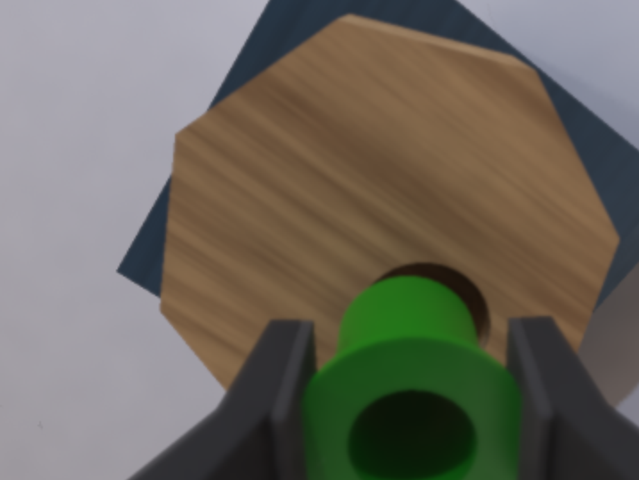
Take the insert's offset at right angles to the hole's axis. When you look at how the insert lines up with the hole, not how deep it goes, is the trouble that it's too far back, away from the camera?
Yes

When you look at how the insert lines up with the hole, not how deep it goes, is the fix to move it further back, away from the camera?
No

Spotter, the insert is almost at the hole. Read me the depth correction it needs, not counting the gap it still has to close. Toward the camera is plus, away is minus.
+1.0 mm

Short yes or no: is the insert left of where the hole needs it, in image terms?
Yes

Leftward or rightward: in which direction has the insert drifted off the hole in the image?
Leftward
